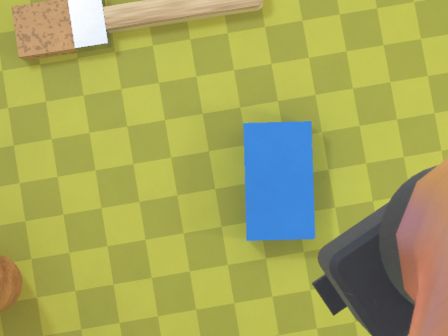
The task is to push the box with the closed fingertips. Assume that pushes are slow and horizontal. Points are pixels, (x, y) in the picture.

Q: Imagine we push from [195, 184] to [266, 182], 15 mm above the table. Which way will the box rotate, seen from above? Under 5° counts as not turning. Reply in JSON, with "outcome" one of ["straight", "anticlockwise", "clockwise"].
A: {"outcome": "straight"}
